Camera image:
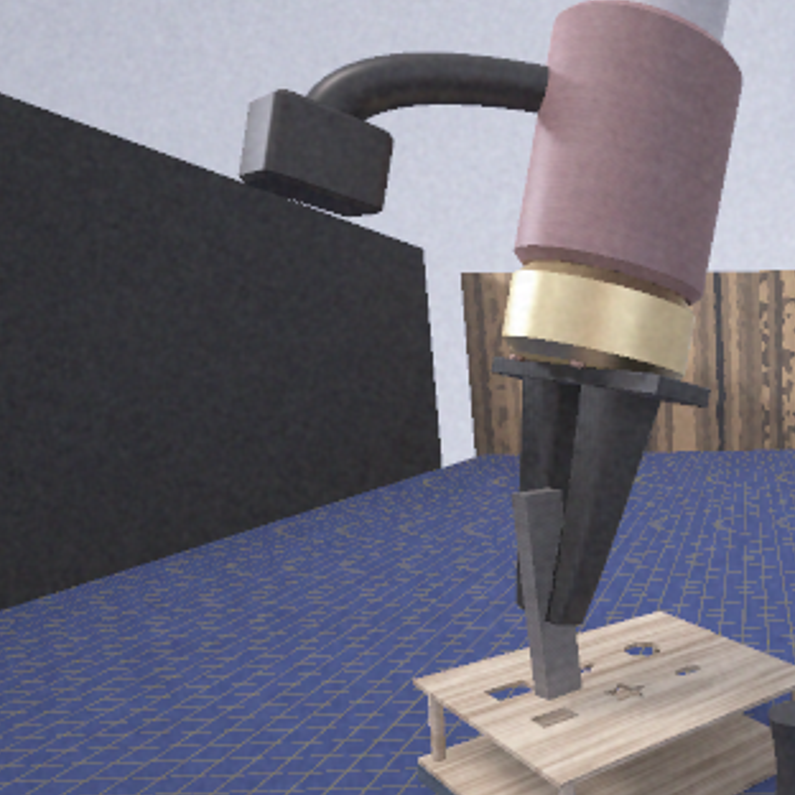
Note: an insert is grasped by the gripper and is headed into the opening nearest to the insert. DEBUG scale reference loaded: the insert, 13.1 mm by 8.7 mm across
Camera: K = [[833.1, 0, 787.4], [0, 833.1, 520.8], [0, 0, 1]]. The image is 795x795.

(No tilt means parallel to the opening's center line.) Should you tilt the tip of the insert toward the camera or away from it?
away
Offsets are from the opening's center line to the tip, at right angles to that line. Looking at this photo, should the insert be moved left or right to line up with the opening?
It should be moved left.
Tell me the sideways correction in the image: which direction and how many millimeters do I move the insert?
Left, 1.5 mm
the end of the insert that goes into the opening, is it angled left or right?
right
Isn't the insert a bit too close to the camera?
No
